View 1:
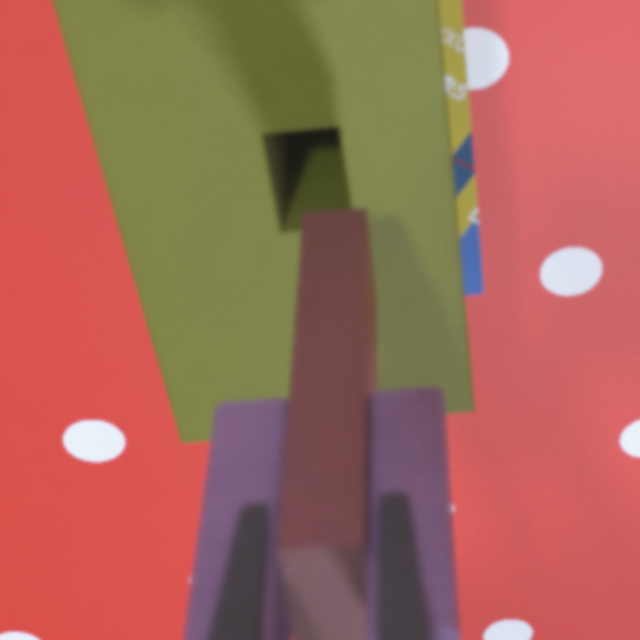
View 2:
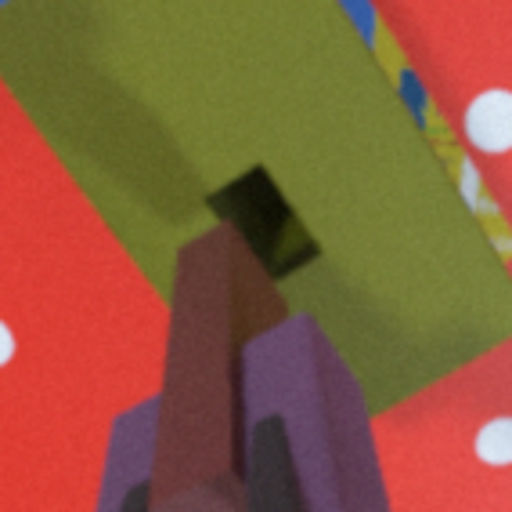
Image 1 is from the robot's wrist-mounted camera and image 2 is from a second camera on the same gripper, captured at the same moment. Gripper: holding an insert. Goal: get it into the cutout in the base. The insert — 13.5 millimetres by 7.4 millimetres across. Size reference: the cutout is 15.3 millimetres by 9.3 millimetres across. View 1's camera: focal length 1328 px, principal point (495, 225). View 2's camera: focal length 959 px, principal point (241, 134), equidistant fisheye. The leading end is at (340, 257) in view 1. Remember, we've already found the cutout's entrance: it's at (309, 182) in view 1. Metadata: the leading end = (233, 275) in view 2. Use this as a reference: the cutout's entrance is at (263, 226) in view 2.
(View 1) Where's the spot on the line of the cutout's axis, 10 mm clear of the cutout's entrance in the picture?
(308, 231)

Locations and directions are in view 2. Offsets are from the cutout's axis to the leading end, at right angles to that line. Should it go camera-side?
Yes.

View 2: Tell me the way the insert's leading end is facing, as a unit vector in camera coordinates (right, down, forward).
[-0.02, -0.28, 0.96]

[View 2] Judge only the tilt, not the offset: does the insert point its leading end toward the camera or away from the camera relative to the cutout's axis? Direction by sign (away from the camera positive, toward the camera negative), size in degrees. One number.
-1

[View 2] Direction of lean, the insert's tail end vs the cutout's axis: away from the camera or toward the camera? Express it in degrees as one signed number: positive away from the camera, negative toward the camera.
1

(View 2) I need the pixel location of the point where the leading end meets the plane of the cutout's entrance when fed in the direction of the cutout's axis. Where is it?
(237, 234)

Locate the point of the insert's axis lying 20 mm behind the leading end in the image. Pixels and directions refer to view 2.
(234, 356)

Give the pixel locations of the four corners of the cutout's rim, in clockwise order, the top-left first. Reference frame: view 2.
(203, 199), (260, 163), (322, 252), (266, 287)

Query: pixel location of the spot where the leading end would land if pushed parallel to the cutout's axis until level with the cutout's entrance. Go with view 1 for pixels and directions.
(339, 186)

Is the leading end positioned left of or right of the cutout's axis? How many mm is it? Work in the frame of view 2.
4 mm left

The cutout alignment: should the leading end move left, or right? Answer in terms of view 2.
right

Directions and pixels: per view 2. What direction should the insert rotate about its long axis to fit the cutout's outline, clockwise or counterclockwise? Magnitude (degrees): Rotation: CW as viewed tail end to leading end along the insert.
1° counterclockwise

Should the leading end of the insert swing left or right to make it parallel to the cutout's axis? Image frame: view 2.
right

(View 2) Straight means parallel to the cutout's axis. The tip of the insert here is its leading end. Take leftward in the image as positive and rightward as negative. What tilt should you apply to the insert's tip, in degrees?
-3°
